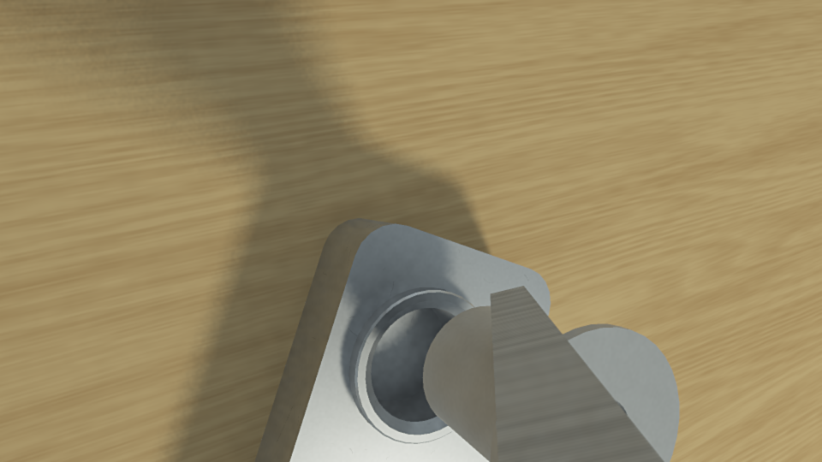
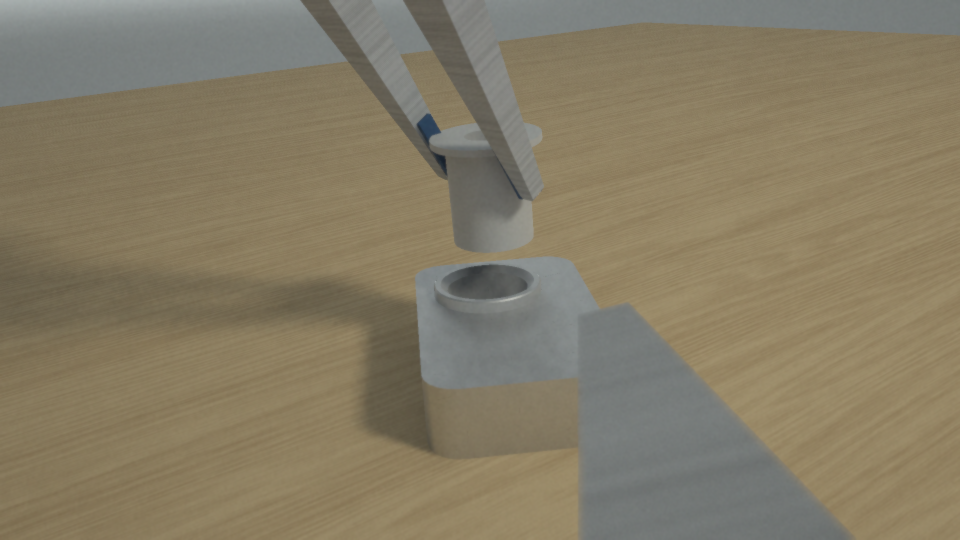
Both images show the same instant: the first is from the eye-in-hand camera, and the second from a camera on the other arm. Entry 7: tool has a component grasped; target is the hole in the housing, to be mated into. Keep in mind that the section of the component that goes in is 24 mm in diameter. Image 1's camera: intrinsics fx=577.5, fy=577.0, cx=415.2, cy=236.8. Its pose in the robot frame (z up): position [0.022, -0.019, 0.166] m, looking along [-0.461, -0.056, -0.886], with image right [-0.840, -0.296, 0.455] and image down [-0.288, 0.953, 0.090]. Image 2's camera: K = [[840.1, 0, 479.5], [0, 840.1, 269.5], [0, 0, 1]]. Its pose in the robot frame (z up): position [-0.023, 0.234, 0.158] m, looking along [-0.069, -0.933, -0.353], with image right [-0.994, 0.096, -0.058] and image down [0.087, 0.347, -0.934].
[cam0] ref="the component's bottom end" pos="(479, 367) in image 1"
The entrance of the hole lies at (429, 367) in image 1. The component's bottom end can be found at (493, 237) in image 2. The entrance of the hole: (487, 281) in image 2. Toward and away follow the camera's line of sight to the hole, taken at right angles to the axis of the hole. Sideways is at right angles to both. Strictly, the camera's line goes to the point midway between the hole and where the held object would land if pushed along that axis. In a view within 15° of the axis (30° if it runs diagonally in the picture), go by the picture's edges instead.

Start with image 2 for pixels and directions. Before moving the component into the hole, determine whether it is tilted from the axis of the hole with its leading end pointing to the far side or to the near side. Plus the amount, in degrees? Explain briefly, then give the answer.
Leading end at (493, 237)
30 mm back along its center line: (485, 140)
If it were straight, that would be at (488, 139)
The difference has a component of 0.9 px to the near side
At about 0.73 px/mm, that's 0.9 / 0.73 = 1.2 mm
Its rear end leans asin(1.2 / 30) = 2° that way, so its leading end points to the far side
=> far side, 2°

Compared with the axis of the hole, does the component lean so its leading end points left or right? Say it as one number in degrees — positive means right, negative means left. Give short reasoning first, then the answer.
Leading end at (493, 237)
30 mm back along its center line: (485, 140)
If it were straight, that would be at (488, 139)
The difference has a component of 2.8 px left
At about 3.47 px/mm, that's 2.8 / 3.47 = 0.8 mm
Its rear end leans asin(0.8 / 30) = 2° that way, so its leading end points right
=> +2

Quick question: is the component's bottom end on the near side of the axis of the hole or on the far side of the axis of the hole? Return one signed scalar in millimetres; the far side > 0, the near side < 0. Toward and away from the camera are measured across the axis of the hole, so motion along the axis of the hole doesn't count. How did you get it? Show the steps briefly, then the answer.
Image 2: leading end at (493, 237), hole at (487, 281)
Image 1: leading end at (479, 367), hole at (429, 367)
Let g be the gap along the axis, d the offset away from image 2's camera, and s the offset to the right in image 2
s ≈ 2.7 mm
In image 2 it looks 13.0 mm out along the axis: 0.93 g + 0.37 d = 13.0
In image 1 it looks -4.9 mm across the axis (down is positive): -0.98 d - 0.18 s = -4.9
Solving: g = 12.2 mm, d = 4.5 mm
=> +4.5

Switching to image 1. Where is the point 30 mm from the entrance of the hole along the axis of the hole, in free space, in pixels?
(518, 422)

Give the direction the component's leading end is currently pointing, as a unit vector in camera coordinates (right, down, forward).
[-0.42, -0.12, 0.90]

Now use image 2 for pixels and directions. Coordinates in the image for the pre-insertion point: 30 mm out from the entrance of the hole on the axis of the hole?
(481, 184)

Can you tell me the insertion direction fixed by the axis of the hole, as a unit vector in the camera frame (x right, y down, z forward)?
[0.06, 0.93, 0.35]

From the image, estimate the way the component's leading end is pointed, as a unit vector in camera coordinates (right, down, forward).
[0.08, 0.92, 0.39]

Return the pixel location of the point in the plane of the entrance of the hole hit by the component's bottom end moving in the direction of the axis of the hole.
(495, 275)

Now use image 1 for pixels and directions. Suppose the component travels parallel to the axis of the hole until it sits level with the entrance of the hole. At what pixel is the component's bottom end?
(447, 351)

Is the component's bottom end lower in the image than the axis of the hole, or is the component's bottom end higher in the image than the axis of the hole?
higher
